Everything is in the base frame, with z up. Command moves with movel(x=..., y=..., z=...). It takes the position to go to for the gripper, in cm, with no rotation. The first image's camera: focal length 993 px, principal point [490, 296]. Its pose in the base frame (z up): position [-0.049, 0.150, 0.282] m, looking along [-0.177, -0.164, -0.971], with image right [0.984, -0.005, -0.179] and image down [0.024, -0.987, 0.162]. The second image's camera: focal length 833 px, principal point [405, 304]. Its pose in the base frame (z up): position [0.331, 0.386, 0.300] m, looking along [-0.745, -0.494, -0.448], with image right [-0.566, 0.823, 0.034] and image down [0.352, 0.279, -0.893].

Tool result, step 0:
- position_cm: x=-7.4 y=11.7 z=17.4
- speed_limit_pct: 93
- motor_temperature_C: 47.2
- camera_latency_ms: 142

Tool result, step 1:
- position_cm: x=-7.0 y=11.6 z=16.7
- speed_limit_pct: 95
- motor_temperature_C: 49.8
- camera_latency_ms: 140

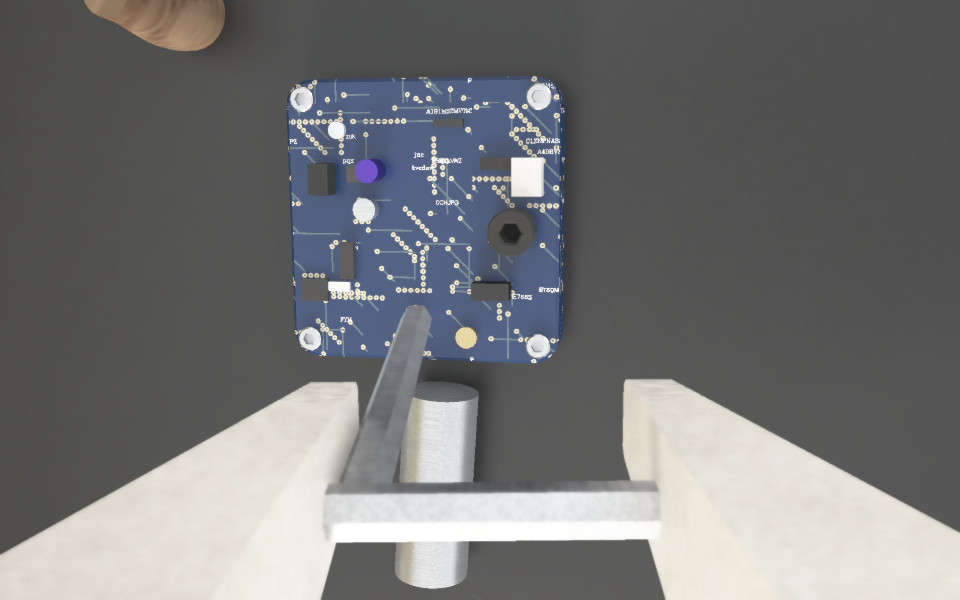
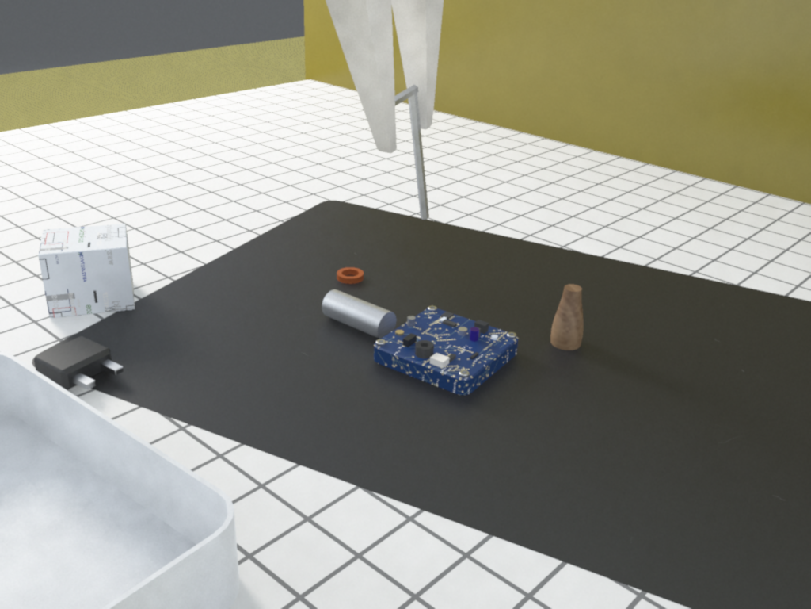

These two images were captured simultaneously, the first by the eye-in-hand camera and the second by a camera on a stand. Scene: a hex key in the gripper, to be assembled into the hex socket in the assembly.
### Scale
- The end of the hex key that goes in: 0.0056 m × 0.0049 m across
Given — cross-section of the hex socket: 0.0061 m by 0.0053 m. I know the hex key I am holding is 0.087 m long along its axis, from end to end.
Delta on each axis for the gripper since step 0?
x=0.4 y=-0.1 z=-0.7

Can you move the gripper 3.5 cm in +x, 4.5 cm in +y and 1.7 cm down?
movel(x=-3.5, y=16.1, z=15.0)
